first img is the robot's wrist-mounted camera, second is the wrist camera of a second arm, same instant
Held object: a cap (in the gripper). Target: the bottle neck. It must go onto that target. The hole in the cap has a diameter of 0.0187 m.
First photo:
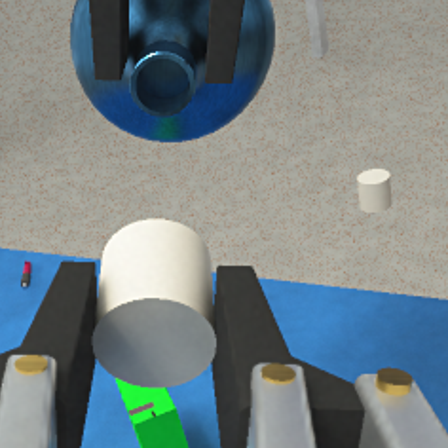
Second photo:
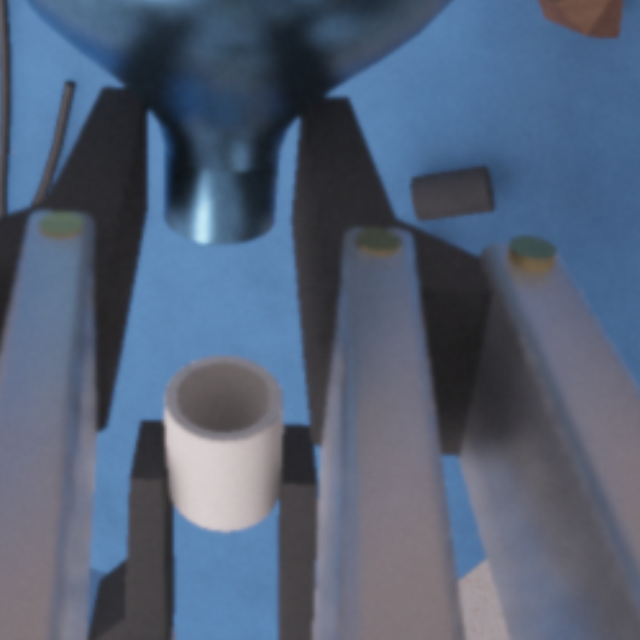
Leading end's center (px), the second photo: (223, 396)
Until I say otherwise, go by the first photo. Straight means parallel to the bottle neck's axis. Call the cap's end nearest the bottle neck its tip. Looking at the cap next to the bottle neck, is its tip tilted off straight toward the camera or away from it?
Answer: Its tip is tilted off toward the camera.
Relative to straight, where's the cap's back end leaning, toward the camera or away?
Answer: It's leaning away from the camera.
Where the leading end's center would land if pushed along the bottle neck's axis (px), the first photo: (168, 167)
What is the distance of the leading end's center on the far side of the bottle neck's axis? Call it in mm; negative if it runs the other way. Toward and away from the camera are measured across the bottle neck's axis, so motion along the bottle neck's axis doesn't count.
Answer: 22.0
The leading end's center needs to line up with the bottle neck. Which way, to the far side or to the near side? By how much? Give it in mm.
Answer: Near side, 22.0 mm
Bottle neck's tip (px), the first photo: (162, 86)
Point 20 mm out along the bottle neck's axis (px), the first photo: (157, 111)
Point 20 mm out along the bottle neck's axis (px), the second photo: (213, 326)
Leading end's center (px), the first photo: (156, 263)
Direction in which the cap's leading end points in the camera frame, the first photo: [0.08, -0.64, 0.76]
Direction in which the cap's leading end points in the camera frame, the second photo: [-0.04, -0.85, -0.52]
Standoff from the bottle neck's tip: 52.1 mm
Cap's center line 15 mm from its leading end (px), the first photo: (154, 309)
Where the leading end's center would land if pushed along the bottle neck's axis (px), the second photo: (236, 156)
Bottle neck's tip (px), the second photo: (218, 217)
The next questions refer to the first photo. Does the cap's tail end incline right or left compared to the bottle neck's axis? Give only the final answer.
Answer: Right
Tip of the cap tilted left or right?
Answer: Left
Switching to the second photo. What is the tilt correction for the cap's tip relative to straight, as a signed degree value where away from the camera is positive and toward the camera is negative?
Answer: +7°
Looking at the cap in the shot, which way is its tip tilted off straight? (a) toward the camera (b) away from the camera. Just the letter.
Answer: a
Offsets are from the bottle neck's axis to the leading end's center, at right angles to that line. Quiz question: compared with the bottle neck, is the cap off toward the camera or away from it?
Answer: Away from it
